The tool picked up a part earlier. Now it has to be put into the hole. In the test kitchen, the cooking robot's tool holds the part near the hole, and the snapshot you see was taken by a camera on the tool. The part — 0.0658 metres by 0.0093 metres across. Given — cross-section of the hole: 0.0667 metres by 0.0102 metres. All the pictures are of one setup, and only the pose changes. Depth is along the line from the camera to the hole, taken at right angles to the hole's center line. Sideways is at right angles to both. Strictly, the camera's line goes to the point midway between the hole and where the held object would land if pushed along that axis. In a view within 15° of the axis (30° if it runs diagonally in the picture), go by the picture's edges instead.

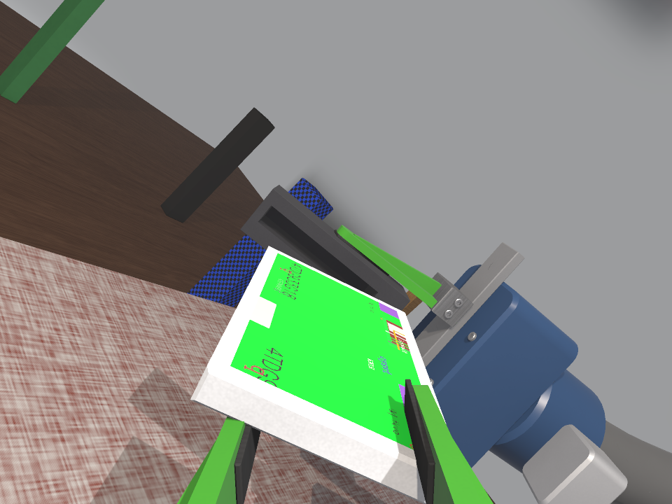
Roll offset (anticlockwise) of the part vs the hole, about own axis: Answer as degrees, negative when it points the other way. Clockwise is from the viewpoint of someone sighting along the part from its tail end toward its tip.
13
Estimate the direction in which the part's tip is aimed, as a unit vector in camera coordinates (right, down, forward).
[-0.01, -0.24, 0.97]

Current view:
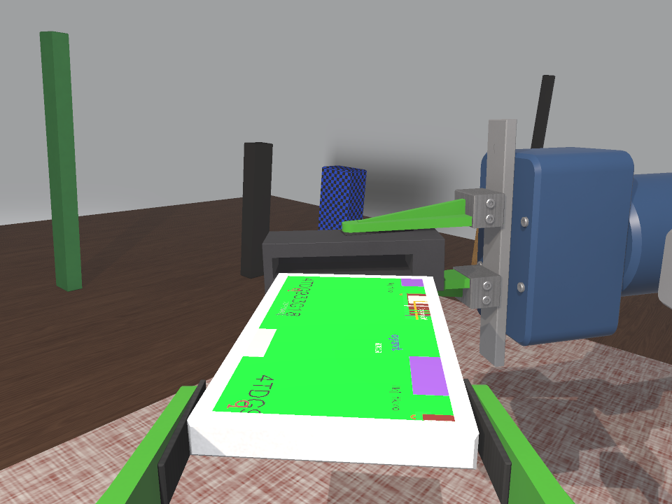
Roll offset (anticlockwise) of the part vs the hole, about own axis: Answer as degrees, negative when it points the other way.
-1
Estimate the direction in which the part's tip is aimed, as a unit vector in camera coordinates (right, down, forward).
[0.08, -0.26, 0.96]

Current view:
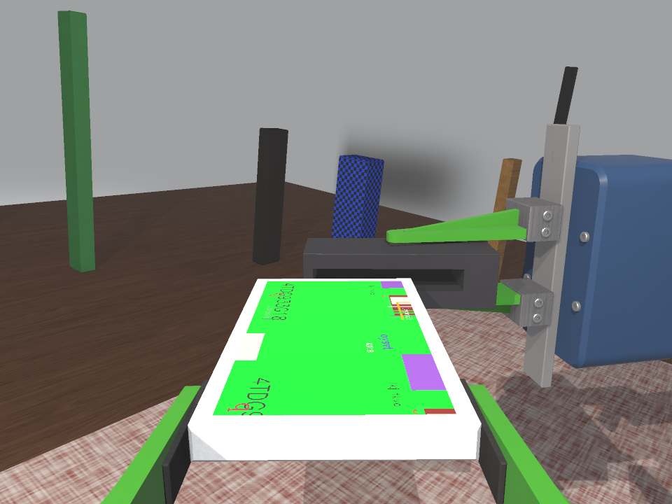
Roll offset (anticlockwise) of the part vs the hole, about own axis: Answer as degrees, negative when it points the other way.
0
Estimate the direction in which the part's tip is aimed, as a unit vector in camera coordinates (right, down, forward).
[-0.01, -0.24, 0.97]

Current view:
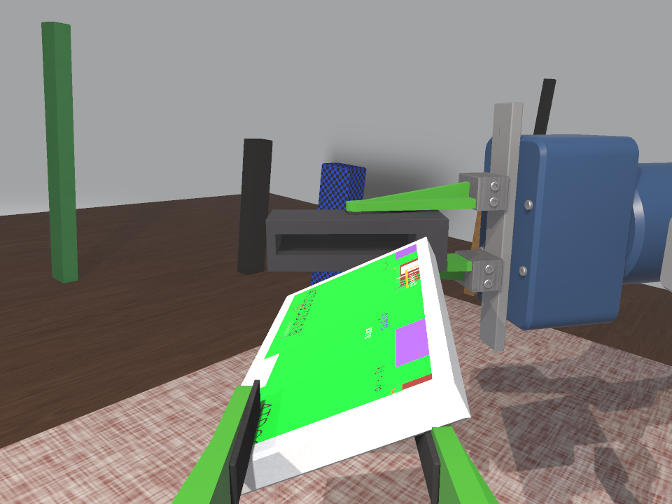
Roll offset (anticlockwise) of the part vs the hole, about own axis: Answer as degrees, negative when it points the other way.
26
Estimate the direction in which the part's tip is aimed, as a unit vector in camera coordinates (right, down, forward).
[0.11, -0.29, 0.95]

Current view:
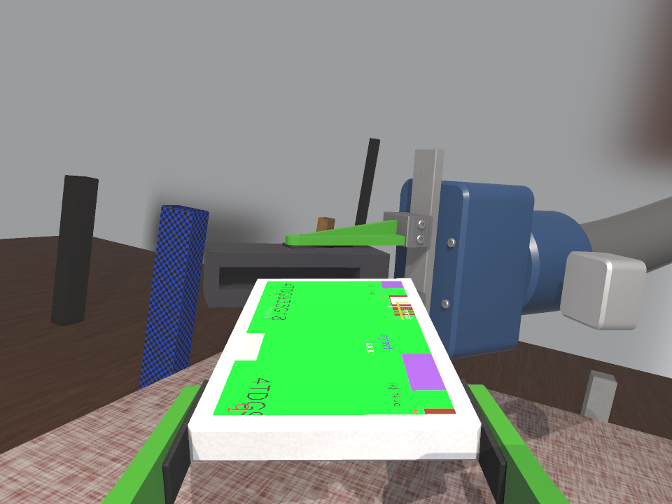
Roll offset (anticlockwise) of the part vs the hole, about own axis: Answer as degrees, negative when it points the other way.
5
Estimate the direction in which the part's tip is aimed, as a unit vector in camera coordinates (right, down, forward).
[-0.01, -0.24, 0.97]

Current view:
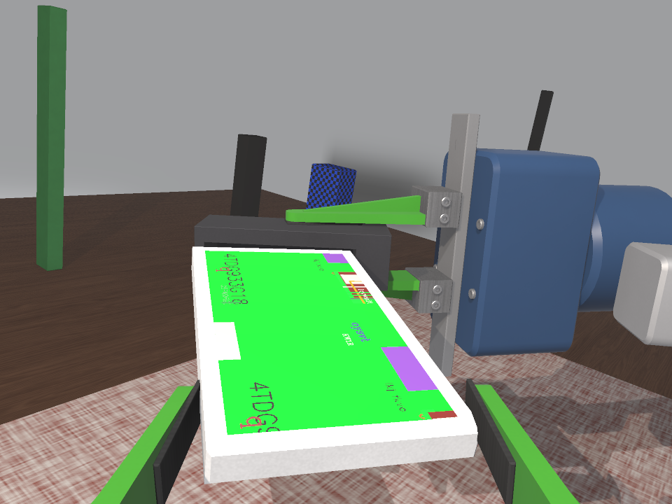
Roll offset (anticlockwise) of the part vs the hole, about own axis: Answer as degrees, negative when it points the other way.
-4
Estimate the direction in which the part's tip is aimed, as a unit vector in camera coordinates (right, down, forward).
[-0.26, -0.38, 0.89]

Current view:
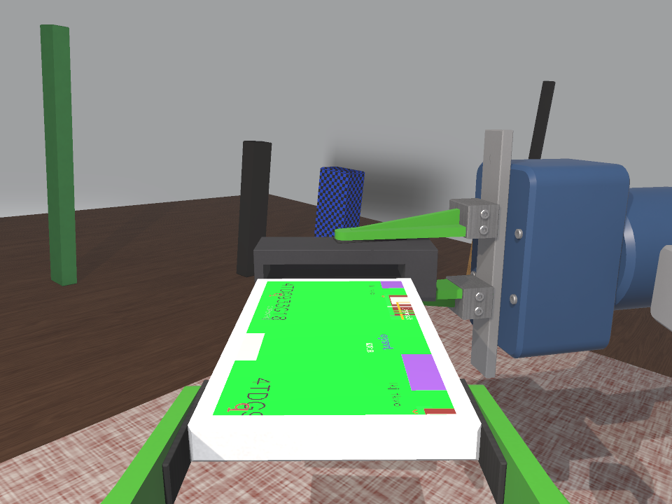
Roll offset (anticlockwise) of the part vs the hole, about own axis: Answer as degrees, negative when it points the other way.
0
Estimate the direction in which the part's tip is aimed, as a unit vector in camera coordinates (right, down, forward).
[-0.01, -0.24, 0.97]

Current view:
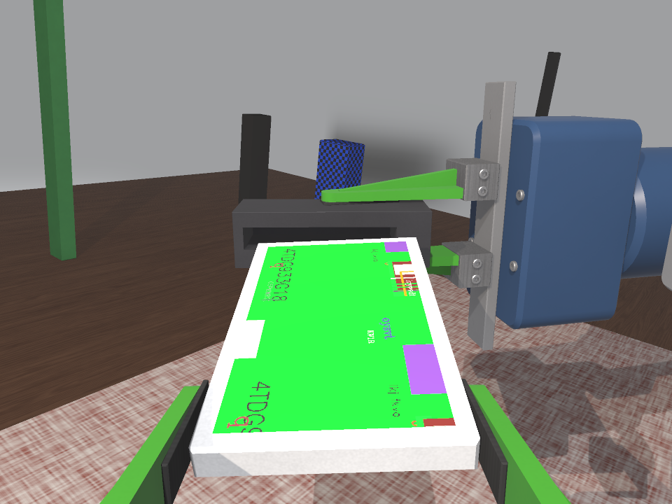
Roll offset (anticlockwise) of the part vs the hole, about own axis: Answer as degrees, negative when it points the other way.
3
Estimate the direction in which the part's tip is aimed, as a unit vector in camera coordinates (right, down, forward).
[0.01, -0.42, 0.91]
